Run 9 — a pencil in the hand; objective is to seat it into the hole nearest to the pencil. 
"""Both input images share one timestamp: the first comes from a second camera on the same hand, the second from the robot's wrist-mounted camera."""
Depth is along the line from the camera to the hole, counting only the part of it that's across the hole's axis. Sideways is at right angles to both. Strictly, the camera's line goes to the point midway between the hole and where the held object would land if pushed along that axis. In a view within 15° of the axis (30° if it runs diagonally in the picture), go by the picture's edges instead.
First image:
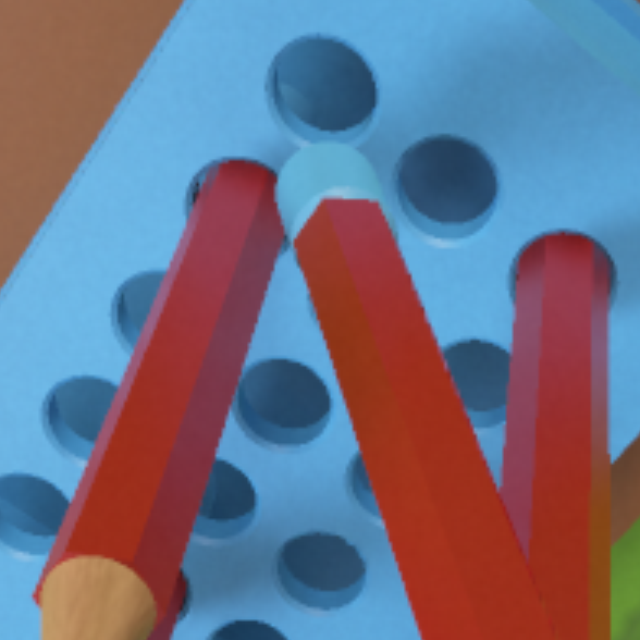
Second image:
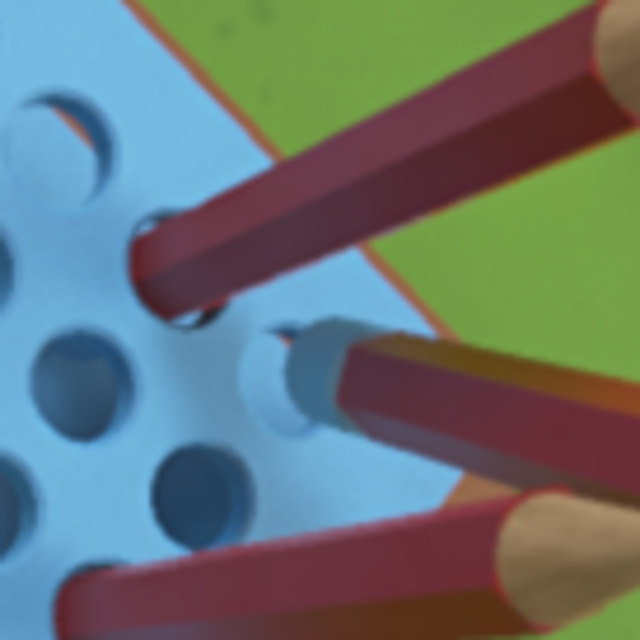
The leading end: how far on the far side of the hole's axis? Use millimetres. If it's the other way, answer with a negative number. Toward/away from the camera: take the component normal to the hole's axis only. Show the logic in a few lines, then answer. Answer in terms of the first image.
The first image: leading end at (326, 189), hole at (324, 95)
The second image: leading end at (329, 370), hole at (293, 380)
Let g be the gap along the axis, d the offset away from the first image's camera, and s the offset to the right in the first image
s ≈ 2.7 mm
In the first image it looks 7.5 mm out along the axis: 0.33 g + 0.94 d - 0.02 s = 7.5
In the second image it looks 3.4 mm out along the axis: 0.47 g - 0.66 d - 0.59 s = 3.4
Solving: g = 14.7 mm, d = 2.9 mm
So: 2.9

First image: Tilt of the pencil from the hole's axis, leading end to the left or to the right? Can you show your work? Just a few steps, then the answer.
Leading end at (326, 189)
50 mm back along its center line: (427, 467)
If it were straight, that would be at (254, 441)
The difference has a component of 174.1 px to the right
At about 13.67 px/mm, that's 174.1 / 13.67 = 12.7 mm
Its tail end leans asin(12.7 / 50) = 15° that way, so its leading end points to the left
So: Left

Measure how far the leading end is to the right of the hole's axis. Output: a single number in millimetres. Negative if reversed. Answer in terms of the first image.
2.7
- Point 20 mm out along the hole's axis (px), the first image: (300, 170)
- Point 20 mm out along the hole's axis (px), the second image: (394, 348)
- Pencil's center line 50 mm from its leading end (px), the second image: (610, 447)
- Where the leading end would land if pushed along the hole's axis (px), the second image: (258, 392)
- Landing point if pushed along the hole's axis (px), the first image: (341, 133)

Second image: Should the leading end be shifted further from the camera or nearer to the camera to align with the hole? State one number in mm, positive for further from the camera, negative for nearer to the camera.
3.9

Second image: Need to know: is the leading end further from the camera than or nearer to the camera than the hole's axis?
Nearer
